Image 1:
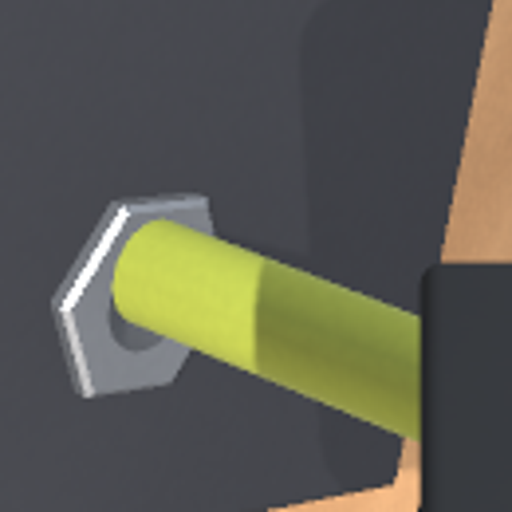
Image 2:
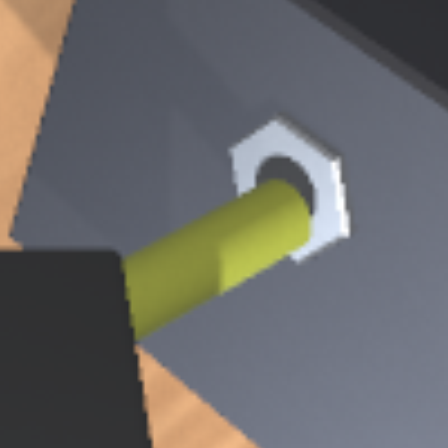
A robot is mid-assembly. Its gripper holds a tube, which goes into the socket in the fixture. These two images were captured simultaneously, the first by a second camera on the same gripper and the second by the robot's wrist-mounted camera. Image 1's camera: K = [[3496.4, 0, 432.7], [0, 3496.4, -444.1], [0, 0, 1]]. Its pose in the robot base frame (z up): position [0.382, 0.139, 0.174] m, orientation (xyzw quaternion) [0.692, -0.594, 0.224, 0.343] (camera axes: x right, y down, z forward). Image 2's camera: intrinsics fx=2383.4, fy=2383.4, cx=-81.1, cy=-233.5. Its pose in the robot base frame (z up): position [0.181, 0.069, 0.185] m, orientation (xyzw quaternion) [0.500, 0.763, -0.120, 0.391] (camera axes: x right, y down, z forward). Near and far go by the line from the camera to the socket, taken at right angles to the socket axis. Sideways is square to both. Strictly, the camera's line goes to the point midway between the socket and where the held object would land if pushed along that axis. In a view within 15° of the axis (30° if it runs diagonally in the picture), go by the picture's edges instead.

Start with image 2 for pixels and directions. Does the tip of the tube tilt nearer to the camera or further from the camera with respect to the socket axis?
nearer
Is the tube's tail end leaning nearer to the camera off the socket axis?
no
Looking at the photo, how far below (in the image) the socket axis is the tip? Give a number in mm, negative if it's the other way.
1.7
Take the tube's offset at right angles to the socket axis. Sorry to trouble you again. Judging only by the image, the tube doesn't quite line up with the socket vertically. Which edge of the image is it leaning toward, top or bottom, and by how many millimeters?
Bottom, 1.7 mm
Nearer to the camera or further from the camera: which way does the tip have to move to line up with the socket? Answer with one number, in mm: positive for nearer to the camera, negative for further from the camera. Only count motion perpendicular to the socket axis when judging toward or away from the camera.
1.3
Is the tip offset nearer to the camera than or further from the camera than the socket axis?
further
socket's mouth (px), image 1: (150, 299)
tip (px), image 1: (151, 271)
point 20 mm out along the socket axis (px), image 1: (374, 417)
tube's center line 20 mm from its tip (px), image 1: (387, 366)
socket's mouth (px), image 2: (285, 190)
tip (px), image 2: (283, 214)
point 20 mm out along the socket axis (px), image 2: (142, 267)
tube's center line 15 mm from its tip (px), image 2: (171, 276)
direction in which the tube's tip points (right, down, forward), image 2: [0.75, -0.25, 0.62]
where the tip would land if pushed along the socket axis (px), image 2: (286, 212)
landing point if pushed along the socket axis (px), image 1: (147, 269)
